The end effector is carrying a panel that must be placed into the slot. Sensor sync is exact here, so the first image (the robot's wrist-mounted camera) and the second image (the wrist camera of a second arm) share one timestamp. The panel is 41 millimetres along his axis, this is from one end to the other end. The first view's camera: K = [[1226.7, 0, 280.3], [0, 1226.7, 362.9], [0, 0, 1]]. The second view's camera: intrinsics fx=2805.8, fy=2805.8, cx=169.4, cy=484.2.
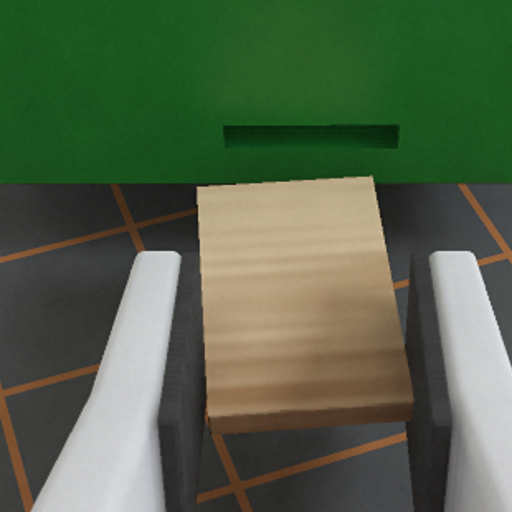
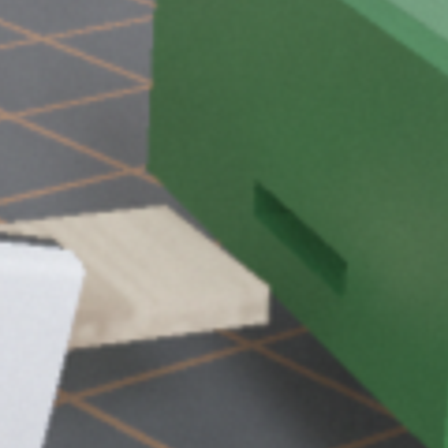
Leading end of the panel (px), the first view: [284, 191]
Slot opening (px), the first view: [311, 137]
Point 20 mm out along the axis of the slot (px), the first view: [311, 233]
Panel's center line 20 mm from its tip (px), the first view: [296, 292]
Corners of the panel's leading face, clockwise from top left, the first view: [196, 186], [372, 175], [371, 195], [198, 206]
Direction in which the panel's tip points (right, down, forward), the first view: [-0.08, -0.76, 0.65]
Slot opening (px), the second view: [298, 237]
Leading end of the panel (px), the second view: [215, 262]
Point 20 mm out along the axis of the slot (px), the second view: [118, 252]
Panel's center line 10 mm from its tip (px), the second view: [129, 272]
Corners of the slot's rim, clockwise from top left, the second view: [255, 178], [347, 261], [343, 300], [252, 215]
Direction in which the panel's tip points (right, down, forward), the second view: [0.90, -0.14, 0.40]
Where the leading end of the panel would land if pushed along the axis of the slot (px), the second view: [282, 256]
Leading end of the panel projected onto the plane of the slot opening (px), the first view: [285, 156]
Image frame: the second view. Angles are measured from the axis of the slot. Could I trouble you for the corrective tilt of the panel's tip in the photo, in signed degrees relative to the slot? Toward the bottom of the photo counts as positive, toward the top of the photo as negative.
+2°
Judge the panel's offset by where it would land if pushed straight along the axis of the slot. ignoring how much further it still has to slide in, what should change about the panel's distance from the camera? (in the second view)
make it closer
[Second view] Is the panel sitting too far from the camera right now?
Yes
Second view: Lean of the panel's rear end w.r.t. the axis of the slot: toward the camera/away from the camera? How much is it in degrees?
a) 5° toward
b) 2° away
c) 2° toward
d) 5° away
a
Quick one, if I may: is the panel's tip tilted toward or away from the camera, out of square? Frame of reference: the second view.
Away
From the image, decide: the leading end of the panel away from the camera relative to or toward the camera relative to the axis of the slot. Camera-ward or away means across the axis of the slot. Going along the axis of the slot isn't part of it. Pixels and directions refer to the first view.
Away
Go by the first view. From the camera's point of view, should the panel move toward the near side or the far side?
Toward the near side.
